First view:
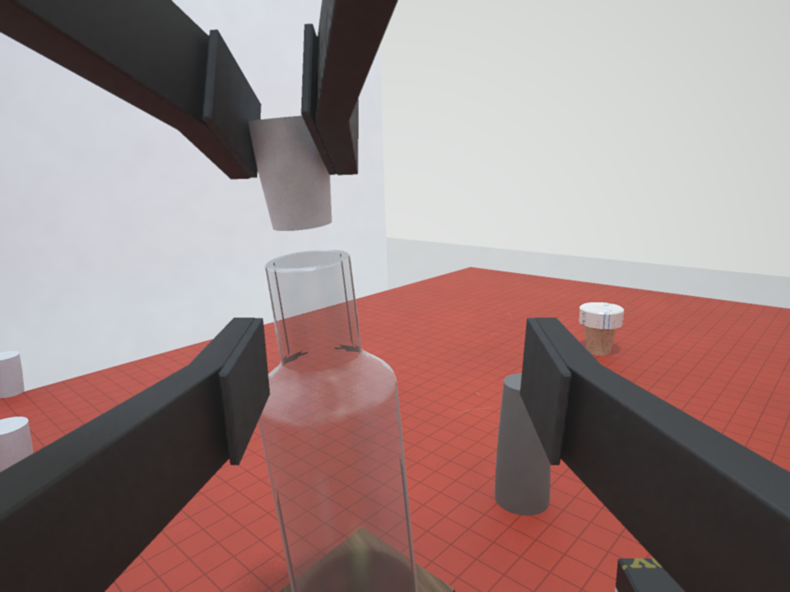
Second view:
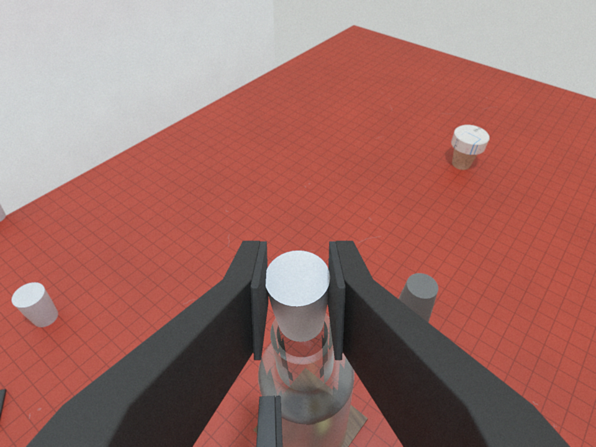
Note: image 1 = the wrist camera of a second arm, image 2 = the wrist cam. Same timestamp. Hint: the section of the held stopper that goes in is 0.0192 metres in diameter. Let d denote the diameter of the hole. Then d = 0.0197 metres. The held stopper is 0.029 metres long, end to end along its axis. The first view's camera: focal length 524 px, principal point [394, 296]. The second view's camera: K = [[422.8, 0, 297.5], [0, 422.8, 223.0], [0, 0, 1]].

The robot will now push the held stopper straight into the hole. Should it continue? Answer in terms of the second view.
Yes. It's lined up and straight, so push it straight in.
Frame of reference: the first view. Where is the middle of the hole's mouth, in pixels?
[307, 259]
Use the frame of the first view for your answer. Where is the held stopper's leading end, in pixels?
[302, 225]
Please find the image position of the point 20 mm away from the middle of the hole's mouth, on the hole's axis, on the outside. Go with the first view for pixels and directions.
[297, 189]
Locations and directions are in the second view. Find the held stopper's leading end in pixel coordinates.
[301, 320]
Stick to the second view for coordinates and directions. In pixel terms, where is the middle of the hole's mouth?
[302, 332]
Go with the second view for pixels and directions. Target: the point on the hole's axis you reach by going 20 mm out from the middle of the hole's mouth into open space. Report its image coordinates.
[299, 306]
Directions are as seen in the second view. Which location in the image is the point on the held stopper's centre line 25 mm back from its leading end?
[297, 283]
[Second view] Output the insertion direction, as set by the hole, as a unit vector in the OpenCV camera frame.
[0.05, 0.64, 0.77]
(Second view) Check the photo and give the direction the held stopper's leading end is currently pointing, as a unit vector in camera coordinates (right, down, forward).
[0.05, 0.64, 0.77]
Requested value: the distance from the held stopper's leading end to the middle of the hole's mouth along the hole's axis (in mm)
10 mm
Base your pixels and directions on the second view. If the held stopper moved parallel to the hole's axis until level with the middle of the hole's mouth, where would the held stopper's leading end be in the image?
[302, 332]
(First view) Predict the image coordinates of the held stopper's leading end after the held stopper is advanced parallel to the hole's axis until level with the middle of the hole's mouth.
[307, 259]
